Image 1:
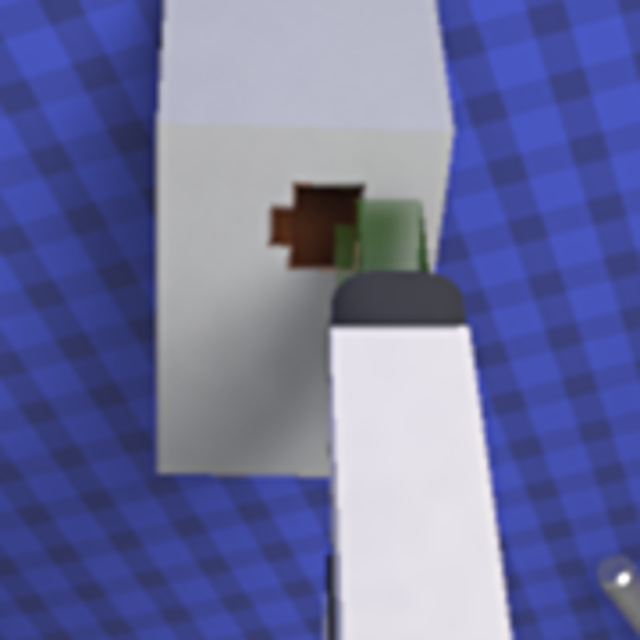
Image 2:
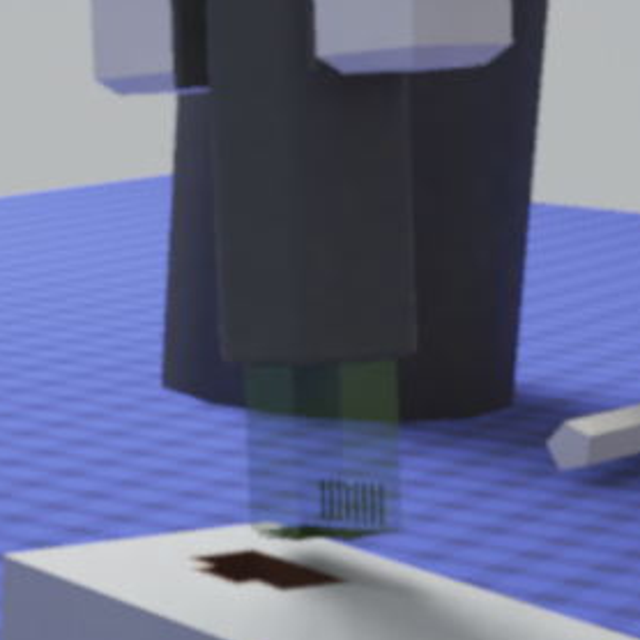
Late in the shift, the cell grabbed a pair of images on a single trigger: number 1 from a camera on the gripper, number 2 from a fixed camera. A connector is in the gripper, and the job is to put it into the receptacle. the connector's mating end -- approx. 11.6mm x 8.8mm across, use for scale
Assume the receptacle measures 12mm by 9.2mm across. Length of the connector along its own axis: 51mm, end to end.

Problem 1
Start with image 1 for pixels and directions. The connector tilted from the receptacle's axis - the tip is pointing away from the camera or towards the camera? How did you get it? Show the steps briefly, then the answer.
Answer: If it were straight, the connector would be seen about 43° from end-on
It's seen about 35° from end-on
Its tail end leans 43 - 35 = 8° towards the camera, so its tip points away from the camera
Answer: away

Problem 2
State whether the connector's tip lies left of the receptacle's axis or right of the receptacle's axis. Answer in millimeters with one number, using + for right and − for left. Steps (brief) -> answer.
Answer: Tip at (387, 243), receptacle at (325, 227)
Gap along the axis ≈ 2.6 mm
Pushed straight in, it lands at (386, 227)
Its miss has a component of 60.9 px right
Scale that way ≈ 9.39 px/mm
Offset = 60.9 / 9.39 = 6.5 mm
Answer: 6.5
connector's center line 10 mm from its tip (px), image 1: (392, 299)
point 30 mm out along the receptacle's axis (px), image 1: (335, 441)
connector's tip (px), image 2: (325, 532)
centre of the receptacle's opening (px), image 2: (267, 569)
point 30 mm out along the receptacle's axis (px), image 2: (293, 217)
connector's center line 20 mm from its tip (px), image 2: (316, 299)
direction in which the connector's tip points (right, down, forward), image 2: [0.06, 0.99, 0.11]
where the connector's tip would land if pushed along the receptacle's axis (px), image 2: (323, 561)
